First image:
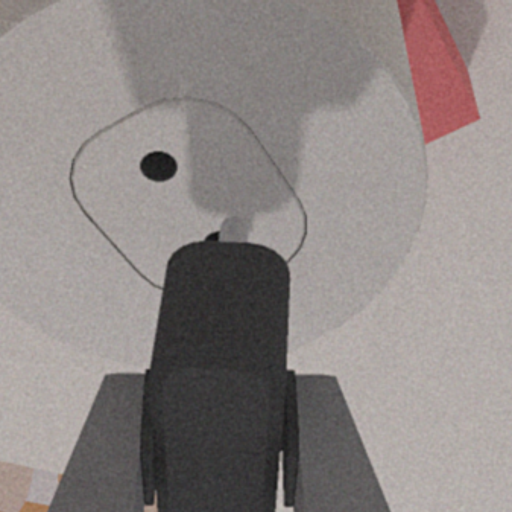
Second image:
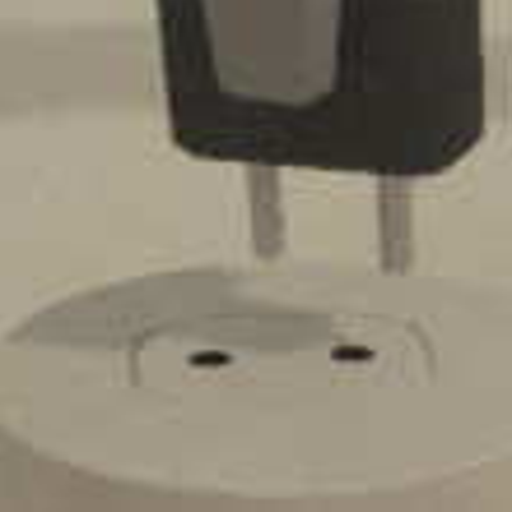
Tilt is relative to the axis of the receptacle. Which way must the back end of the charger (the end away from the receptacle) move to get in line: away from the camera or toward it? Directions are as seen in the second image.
Away from the camera

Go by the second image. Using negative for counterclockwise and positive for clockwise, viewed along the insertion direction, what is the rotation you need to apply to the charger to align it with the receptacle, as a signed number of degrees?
-32°

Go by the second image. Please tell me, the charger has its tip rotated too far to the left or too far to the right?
Too far to the right.

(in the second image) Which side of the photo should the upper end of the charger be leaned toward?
The right.

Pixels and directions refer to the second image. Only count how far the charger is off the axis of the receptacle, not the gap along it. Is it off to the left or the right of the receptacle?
right

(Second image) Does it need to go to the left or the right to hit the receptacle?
left

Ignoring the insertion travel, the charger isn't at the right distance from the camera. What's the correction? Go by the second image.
Bring it closer to the camera.

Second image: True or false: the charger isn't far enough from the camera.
False

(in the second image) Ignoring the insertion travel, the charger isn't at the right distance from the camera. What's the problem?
It's too far from the camera.
